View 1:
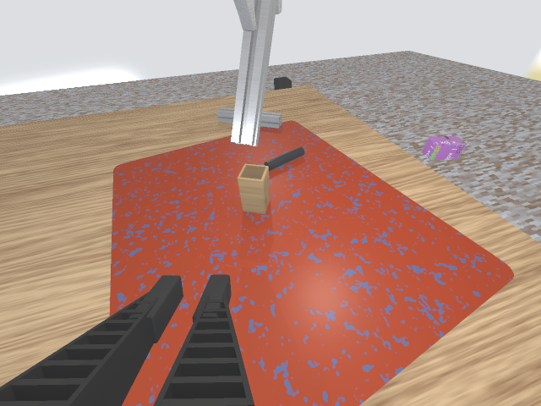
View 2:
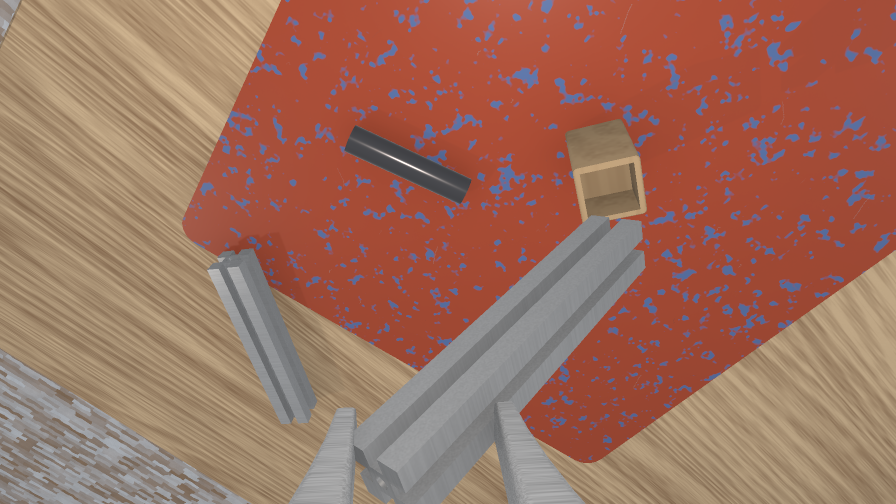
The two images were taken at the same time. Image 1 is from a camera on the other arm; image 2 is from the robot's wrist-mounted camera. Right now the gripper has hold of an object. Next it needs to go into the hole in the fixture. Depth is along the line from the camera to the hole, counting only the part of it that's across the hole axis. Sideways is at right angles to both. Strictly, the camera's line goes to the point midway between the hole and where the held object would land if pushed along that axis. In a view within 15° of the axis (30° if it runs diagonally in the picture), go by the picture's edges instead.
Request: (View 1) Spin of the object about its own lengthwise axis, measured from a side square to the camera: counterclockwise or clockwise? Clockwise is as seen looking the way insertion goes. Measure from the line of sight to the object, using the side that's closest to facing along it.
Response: clockwise

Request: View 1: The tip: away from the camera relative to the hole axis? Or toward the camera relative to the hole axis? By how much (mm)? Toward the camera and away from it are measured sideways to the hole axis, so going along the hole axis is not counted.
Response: away, 4.0 mm

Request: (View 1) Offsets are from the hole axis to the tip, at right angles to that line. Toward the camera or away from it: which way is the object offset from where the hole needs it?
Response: Away

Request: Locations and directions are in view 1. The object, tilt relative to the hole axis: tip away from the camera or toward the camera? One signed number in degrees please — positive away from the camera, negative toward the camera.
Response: -32

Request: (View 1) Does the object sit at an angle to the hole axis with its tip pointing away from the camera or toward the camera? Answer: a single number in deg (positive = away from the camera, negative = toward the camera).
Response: -32

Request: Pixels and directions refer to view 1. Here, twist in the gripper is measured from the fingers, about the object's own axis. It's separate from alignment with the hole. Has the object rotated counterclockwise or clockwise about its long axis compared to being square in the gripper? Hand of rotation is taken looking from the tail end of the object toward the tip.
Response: counterclockwise

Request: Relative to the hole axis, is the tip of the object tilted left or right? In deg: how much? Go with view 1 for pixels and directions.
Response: left, 14°

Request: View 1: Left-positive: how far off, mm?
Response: 5.3 mm

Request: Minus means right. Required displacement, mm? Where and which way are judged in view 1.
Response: -5.3 mm
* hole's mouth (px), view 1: [253, 171]
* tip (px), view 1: [244, 144]
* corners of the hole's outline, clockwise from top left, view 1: [246, 164], [265, 166], [260, 179], [239, 177]
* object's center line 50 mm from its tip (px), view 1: [251, 88]
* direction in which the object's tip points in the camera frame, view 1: [-0.15, 0.97, 0.19]
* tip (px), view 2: [618, 241]
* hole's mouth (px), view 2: [610, 192]
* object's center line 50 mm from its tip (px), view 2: [547, 313]
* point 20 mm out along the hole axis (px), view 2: [617, 214]
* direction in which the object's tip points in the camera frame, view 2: [0.65, -0.49, 0.58]
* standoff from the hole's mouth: 29.8 mm
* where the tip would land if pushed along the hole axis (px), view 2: [607, 206]
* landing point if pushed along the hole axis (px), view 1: [248, 170]
